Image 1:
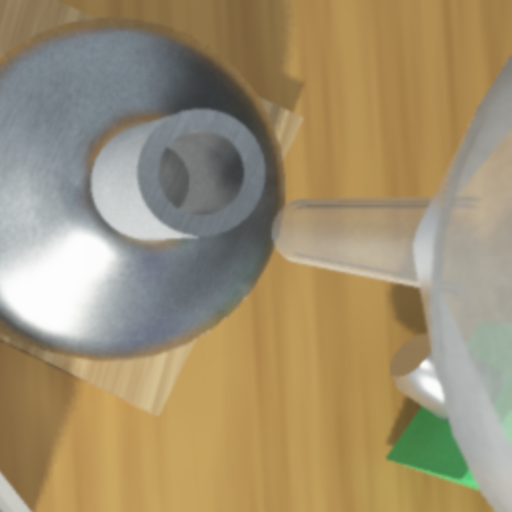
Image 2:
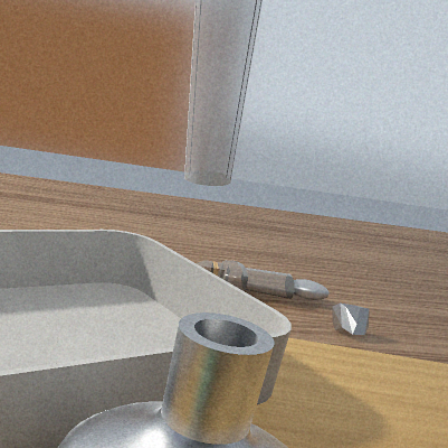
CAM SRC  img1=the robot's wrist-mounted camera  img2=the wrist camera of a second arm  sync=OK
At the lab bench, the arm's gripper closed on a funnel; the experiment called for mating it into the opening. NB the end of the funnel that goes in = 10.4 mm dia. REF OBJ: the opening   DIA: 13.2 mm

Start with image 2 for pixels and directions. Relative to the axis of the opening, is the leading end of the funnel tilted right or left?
Right
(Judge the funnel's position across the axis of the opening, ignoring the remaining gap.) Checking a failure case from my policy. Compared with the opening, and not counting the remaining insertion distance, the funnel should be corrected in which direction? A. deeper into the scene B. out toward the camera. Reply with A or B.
A
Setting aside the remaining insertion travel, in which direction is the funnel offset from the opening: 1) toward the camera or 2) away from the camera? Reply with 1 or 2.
1
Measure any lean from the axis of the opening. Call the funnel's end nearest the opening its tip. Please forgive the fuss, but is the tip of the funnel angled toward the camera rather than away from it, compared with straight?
No
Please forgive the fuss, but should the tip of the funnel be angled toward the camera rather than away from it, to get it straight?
Yes
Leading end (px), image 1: x=302, y=230
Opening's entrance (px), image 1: x=201, y=172
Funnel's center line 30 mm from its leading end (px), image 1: x=475, y=246
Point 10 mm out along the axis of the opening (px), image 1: x=231, y=166
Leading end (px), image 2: x=207, y=179
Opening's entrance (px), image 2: x=226, y=332
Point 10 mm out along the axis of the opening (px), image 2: x=237, y=285
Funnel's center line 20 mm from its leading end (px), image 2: x=222, y=51
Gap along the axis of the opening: 28.2 mm
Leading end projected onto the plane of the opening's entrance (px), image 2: x=178, y=324
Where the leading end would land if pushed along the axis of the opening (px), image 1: x=206, y=236
